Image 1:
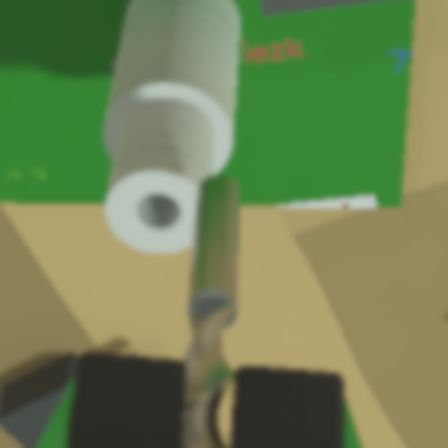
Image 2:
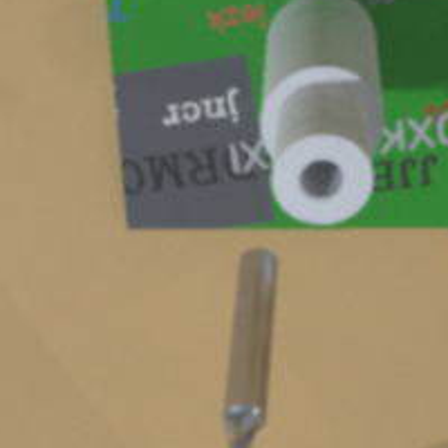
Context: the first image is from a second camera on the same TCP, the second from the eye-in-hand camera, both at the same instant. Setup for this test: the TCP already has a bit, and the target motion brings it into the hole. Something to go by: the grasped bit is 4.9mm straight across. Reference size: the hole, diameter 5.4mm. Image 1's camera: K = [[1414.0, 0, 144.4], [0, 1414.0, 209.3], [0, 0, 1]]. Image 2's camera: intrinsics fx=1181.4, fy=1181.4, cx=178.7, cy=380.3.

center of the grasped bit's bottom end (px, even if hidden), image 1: (218, 191)
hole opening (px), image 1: (157, 213)
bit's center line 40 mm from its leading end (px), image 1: (207, 396)
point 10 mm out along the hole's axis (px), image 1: (150, 267)
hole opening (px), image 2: (322, 180)
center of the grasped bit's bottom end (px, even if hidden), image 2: (259, 259)
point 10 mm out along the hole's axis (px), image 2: (322, 221)
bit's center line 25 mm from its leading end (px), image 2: (244, 413)
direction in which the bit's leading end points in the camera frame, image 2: [0.11, -0.75, 0.65]
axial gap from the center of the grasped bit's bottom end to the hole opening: 6.0 mm
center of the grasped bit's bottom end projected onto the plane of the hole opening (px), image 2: (260, 235)
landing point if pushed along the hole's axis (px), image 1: (221, 160)
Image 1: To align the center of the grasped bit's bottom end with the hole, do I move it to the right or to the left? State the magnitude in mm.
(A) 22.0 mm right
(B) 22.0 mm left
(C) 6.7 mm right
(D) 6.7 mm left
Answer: D
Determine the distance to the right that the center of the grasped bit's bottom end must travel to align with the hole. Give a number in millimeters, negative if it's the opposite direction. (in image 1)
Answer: -6.7
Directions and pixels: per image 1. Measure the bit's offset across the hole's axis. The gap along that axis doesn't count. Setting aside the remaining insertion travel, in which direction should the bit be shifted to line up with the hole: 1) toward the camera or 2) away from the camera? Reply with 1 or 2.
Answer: 2
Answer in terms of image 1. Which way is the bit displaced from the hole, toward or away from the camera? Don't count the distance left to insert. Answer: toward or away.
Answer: toward
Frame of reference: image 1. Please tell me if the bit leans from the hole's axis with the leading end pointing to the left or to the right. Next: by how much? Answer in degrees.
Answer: 0°
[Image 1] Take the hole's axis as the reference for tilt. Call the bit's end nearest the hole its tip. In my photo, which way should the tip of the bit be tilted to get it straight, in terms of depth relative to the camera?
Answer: Toward the camera
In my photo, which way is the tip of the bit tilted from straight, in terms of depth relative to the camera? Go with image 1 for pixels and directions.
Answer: Away from the camera
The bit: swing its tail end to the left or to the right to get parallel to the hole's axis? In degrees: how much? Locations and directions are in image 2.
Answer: right, 1°
